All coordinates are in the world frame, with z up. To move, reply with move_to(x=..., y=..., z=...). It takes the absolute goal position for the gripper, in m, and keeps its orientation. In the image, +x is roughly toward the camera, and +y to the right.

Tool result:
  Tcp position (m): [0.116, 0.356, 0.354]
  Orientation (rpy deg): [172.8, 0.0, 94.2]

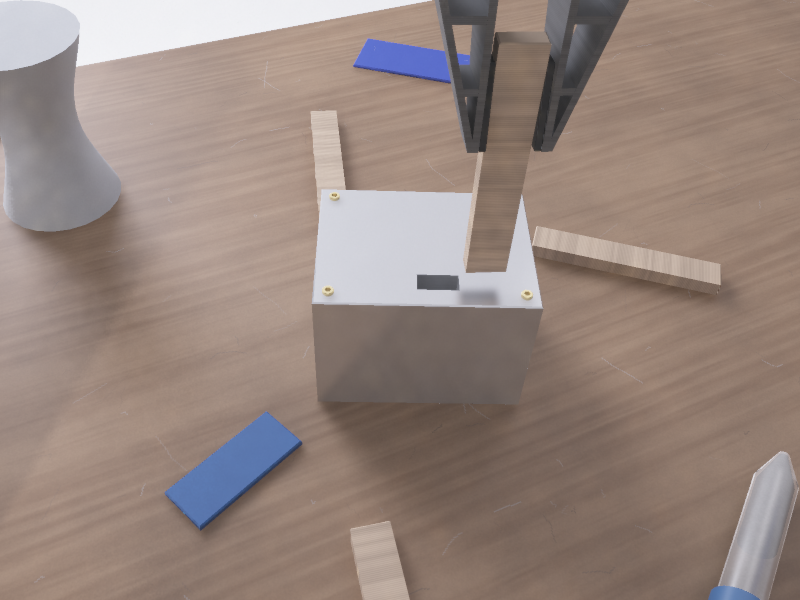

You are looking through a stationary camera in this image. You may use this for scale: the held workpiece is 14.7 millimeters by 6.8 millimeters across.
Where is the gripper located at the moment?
[0.116, 0.356, 0.354]
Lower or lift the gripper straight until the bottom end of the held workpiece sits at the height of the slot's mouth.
move_to(x=0.116, y=0.356, z=0.346)
